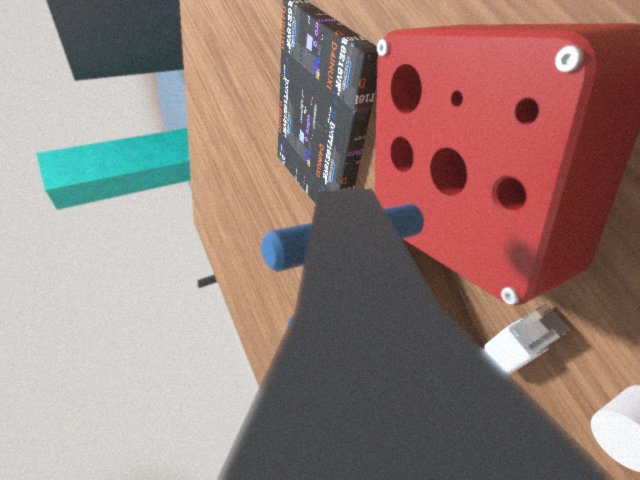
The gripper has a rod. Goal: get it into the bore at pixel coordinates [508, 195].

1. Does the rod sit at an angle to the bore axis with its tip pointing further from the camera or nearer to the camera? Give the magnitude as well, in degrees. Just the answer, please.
further, 9.8°
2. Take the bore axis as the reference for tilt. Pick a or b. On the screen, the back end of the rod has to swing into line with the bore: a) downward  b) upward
a
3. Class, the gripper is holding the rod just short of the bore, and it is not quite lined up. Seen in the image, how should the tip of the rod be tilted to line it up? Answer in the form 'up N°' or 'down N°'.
up 4.0°
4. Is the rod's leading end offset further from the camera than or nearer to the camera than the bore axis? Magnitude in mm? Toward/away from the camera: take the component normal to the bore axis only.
further, 12.7 mm
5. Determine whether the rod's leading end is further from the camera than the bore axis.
yes
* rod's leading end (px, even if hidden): (414, 219)
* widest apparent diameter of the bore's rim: 34 px
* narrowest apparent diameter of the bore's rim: 29 px
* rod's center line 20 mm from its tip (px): (362, 231)
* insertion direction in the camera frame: [0.87, -0.28, 0.41]
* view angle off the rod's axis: 42.4°
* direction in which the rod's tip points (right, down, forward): [0.81, -0.18, 0.55]
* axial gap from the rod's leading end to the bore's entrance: 24.1 mm
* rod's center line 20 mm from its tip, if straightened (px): (357, 238)
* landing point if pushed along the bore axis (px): (473, 199)
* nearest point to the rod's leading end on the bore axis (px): (446, 217)
